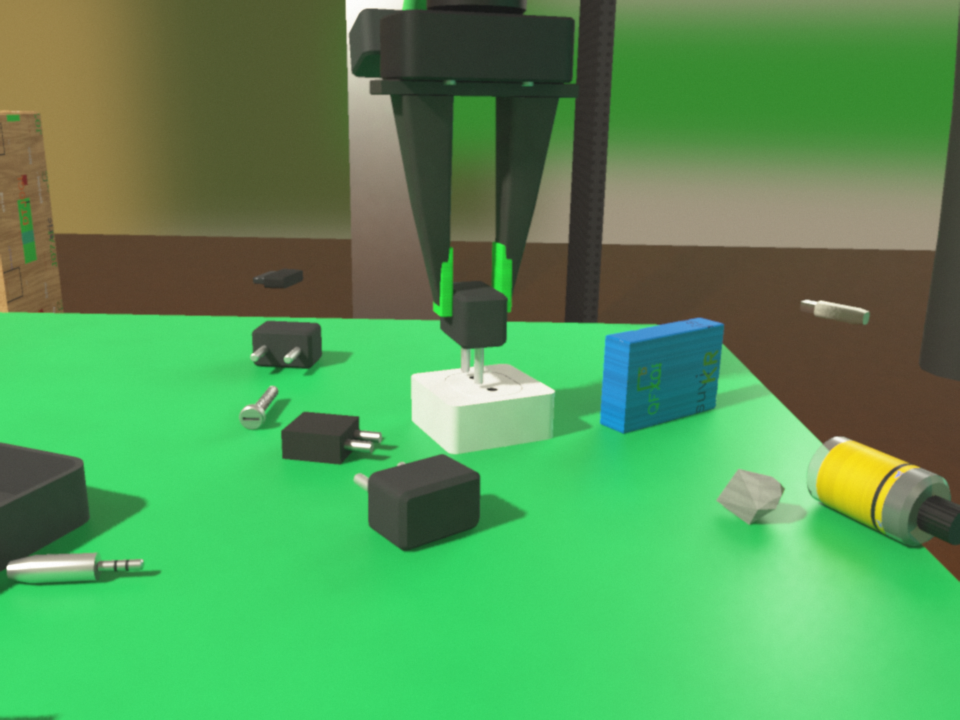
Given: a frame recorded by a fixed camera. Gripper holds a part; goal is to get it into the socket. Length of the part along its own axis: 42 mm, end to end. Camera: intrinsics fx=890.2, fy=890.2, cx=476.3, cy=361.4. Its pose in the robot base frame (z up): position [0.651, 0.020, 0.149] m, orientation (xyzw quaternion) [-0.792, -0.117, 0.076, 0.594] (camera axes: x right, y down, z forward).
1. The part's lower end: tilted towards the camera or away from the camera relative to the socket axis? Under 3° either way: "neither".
neither
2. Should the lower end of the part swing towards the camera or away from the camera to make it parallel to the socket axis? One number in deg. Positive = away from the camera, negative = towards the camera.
0
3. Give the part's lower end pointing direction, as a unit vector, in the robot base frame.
[0.00, 0.00, -1.00]
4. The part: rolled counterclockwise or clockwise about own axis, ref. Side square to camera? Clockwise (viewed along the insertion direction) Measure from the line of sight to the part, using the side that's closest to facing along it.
Counterclockwise
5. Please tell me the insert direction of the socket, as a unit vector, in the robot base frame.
[0.00, 0.00, -1.00]
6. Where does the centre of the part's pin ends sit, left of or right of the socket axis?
Left
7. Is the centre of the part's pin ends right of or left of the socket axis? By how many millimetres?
Left, 5.3 mm
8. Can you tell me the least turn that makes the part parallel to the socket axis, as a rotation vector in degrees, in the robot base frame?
[0, 0, 0]
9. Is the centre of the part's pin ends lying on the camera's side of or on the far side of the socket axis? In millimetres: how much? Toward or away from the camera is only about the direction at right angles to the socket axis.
Far side, 2.2 mm
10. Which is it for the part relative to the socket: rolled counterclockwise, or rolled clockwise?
Clockwise
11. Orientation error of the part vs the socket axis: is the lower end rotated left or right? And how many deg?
0°
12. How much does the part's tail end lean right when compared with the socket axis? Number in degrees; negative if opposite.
0
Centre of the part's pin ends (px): (471, 377)
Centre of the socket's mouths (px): (483, 383)
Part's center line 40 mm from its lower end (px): (473, 293)
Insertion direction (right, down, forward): [-0.02, 0.96, 0.28]
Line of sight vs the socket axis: 72°
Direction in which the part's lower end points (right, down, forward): [-0.02, 0.96, 0.29]
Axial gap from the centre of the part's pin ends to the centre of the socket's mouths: 2.2 mm
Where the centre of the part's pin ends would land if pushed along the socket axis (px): (471, 381)
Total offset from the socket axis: 5.8 mm
